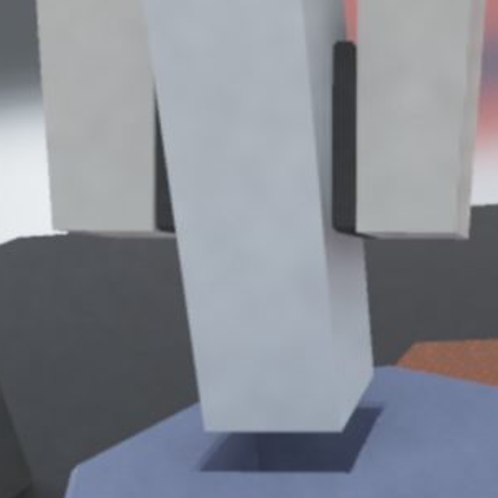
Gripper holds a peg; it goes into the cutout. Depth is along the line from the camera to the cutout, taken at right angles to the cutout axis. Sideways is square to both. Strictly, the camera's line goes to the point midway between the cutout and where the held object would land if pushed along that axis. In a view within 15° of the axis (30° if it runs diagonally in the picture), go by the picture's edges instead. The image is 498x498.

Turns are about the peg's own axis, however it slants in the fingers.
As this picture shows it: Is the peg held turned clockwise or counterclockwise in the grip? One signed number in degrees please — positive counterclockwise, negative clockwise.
-2.4
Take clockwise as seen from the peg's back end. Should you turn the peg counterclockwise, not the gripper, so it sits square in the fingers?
yes
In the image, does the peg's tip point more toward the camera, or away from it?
away
